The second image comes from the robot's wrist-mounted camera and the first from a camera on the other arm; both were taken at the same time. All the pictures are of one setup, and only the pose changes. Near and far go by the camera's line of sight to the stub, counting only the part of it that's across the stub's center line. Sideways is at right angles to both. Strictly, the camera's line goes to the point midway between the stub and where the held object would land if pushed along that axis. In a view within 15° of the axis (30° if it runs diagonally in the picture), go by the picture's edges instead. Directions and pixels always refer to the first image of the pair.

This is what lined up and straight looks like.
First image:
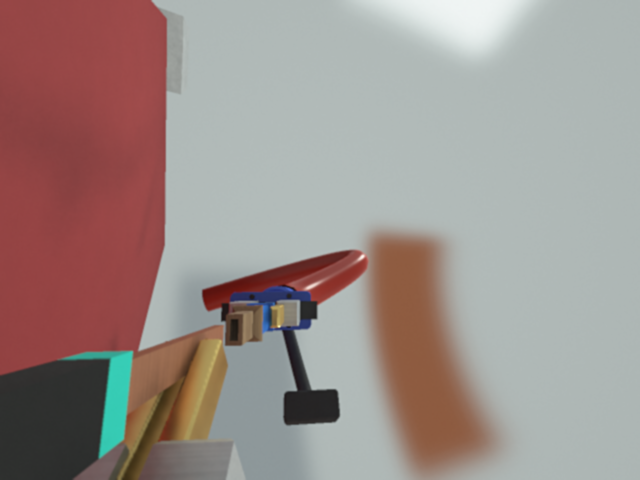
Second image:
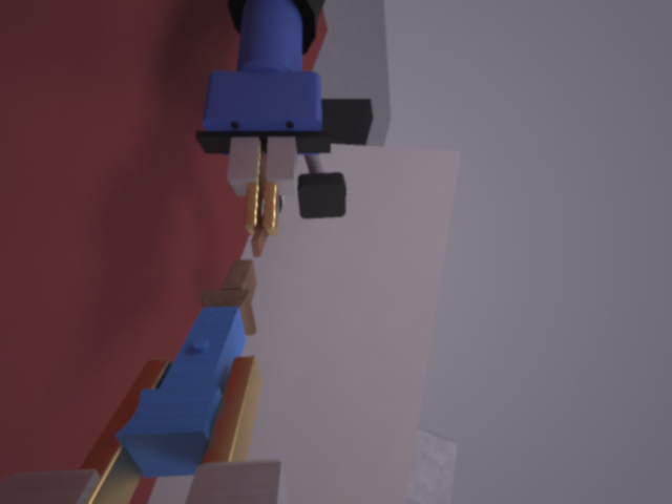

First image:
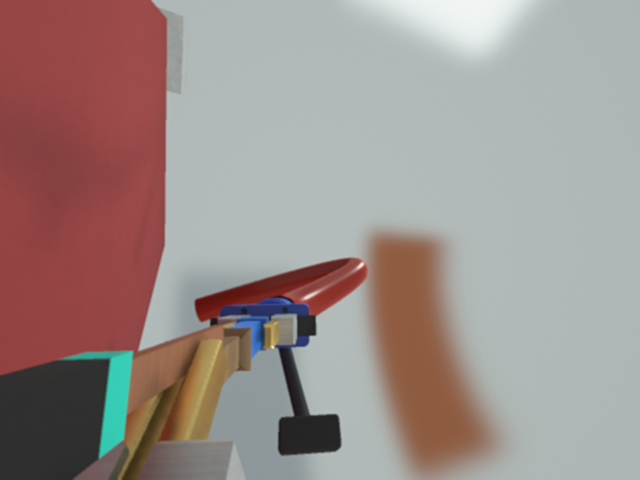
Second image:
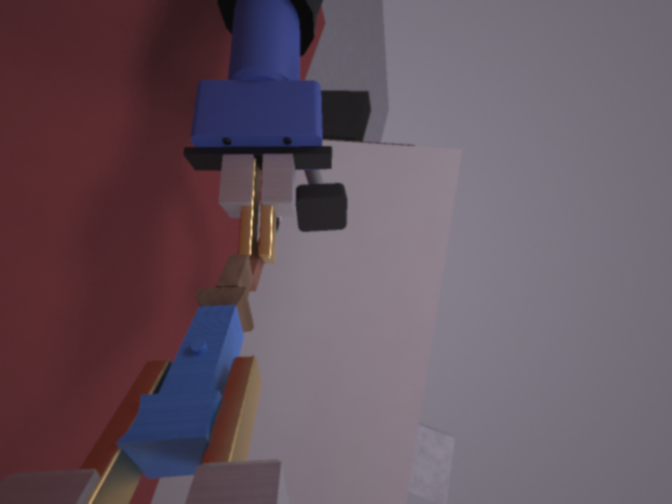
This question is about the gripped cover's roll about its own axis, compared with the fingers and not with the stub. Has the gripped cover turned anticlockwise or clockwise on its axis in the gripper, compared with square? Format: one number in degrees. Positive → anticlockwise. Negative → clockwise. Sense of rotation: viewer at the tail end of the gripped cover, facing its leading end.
0

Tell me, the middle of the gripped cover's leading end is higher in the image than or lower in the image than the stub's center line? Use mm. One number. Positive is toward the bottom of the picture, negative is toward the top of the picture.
11

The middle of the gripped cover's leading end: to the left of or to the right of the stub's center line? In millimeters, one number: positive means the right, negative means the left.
-2
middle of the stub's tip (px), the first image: (218, 337)

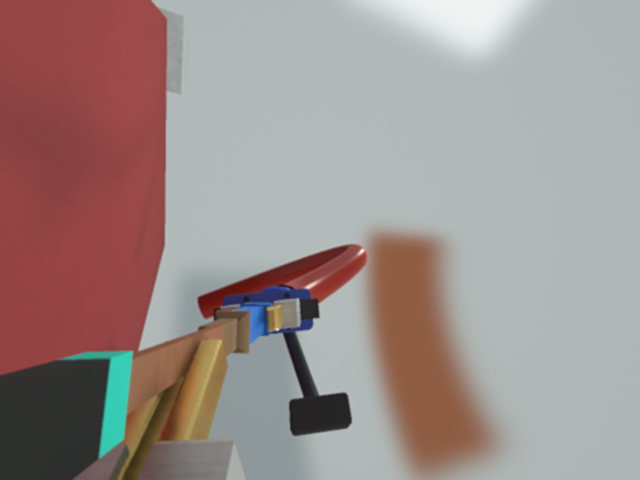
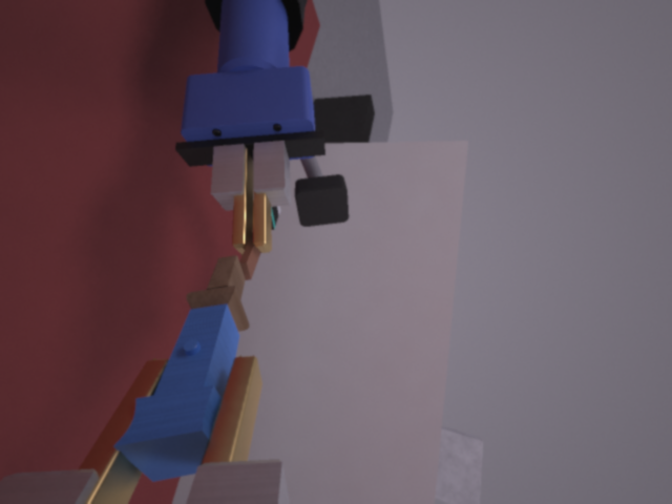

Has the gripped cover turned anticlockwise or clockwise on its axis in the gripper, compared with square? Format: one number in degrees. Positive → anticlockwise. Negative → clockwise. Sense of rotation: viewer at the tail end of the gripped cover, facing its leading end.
5

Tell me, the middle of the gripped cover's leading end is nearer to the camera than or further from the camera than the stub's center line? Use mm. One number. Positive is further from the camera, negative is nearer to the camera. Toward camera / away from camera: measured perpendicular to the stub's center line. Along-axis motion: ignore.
6

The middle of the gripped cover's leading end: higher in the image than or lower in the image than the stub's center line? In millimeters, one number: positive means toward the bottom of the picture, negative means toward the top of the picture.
1
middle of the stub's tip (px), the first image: (218, 337)

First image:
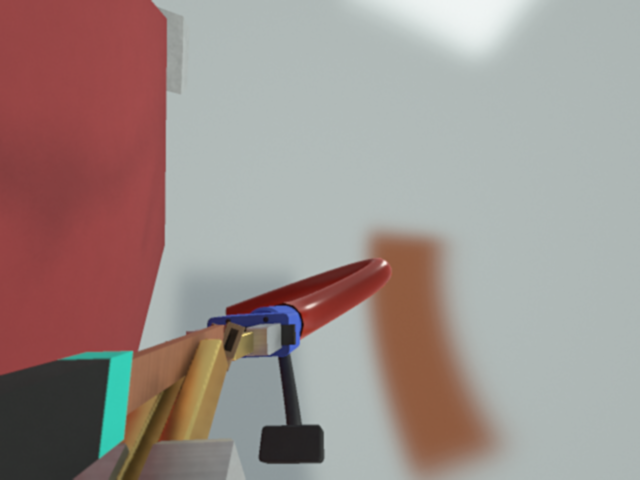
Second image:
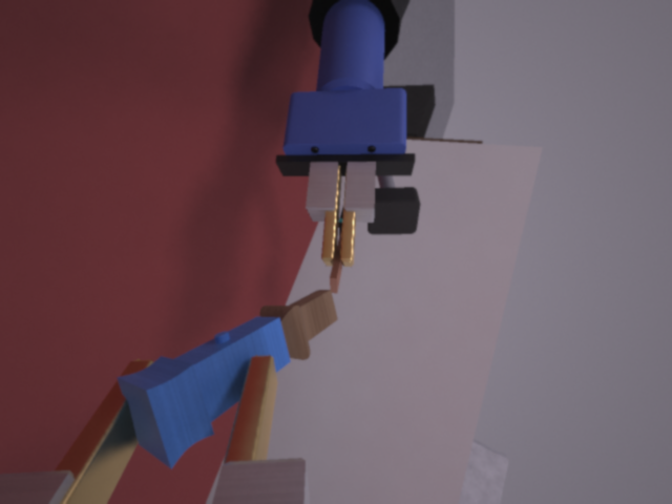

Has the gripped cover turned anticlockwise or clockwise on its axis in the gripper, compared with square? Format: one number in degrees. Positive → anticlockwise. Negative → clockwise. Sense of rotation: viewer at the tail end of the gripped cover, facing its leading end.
15

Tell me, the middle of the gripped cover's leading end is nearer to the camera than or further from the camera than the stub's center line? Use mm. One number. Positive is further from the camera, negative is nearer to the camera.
2

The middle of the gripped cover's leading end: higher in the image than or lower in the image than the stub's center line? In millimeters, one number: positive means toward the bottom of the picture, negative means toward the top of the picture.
3
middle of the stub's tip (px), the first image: (218, 337)

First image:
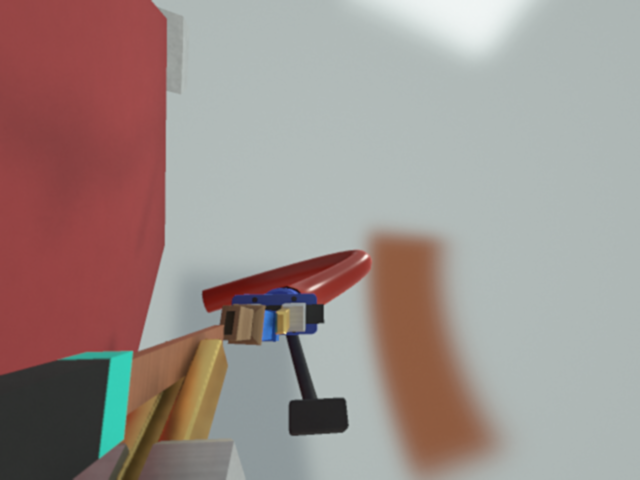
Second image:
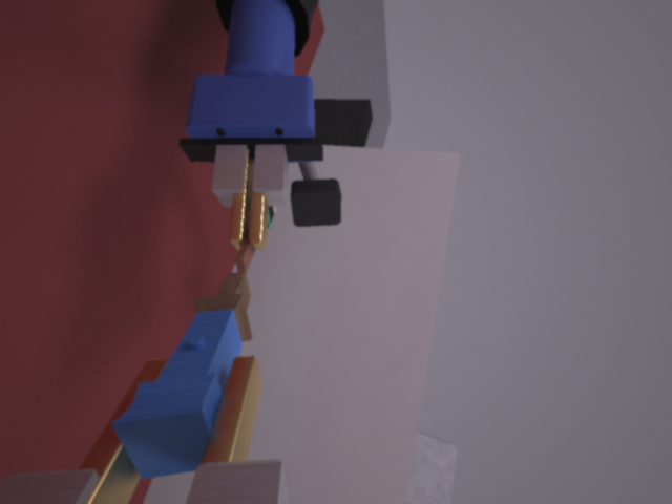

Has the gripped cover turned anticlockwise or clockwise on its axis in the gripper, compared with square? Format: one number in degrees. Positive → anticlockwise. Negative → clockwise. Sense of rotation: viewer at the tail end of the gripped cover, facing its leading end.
4

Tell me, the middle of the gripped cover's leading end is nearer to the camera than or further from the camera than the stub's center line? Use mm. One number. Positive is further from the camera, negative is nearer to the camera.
-3

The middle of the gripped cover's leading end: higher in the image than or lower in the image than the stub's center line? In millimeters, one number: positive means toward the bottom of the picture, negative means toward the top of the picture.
-4
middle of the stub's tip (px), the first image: (218, 337)

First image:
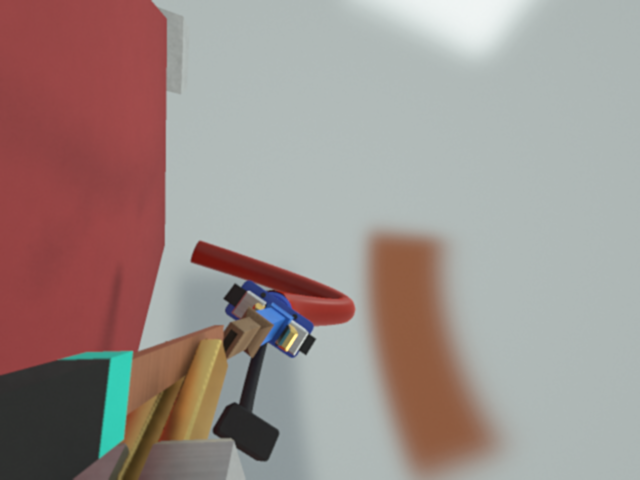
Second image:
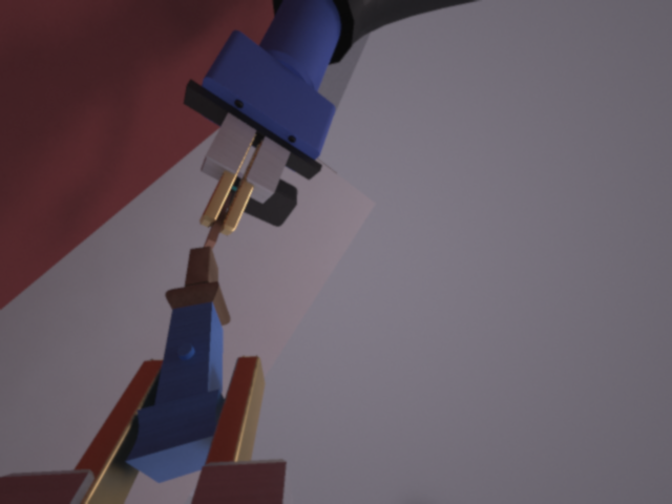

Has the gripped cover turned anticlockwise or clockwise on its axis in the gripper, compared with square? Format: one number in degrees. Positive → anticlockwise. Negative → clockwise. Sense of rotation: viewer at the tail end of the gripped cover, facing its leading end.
-1

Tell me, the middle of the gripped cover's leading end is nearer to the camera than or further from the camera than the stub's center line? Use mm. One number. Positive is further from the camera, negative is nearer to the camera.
2

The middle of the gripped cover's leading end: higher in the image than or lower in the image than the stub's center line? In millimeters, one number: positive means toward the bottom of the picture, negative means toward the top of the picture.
3
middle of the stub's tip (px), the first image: (218, 337)
